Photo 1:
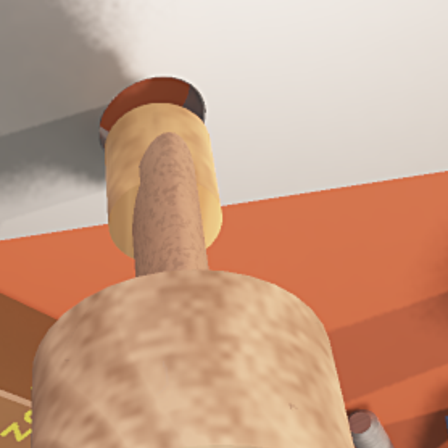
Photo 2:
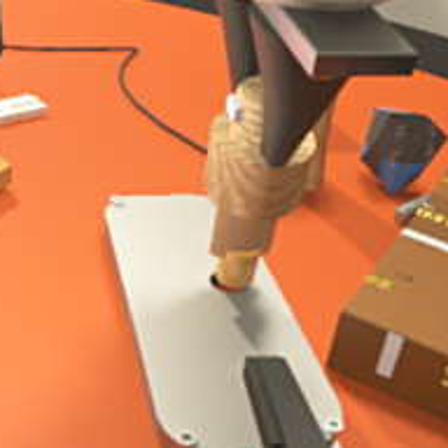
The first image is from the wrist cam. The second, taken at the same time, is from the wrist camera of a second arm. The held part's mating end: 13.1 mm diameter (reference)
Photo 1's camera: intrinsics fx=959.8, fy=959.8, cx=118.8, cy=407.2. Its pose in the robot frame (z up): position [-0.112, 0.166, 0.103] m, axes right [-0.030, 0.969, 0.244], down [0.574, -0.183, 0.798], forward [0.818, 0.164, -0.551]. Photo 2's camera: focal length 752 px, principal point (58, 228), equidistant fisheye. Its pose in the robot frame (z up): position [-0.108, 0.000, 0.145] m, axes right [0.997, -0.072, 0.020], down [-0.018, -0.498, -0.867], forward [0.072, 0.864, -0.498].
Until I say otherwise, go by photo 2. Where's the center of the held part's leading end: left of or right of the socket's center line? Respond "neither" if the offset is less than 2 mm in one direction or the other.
neither

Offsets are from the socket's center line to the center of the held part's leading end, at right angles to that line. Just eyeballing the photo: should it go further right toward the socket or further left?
It should go further left.

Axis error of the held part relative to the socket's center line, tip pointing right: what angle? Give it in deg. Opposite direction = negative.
-2

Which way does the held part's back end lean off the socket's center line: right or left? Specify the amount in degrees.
2° right

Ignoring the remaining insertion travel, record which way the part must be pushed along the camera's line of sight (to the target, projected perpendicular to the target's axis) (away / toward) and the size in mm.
Toward, 0.6 mm

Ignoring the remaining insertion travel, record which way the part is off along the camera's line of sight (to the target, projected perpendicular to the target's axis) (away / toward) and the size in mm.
Away, 0.6 mm

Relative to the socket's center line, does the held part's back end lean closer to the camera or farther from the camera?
Closer

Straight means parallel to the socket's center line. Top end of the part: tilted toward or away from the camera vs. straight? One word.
toward
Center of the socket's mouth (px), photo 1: (152, 124)
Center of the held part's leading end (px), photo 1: (157, 146)
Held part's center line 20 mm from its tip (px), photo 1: (168, 259)
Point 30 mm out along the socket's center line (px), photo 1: (226, 304)
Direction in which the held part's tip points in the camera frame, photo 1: [-0.04, -0.79, 0.61]
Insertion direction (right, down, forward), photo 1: [-0.24, -0.80, 0.55]
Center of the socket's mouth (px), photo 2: (229, 281)
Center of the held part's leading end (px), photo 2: (234, 275)
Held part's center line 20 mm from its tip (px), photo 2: (244, 229)
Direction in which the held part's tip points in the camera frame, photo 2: [0.01, 0.75, 0.67]
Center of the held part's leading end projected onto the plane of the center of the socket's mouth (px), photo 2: (233, 281)
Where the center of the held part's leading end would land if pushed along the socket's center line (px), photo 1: (152, 134)
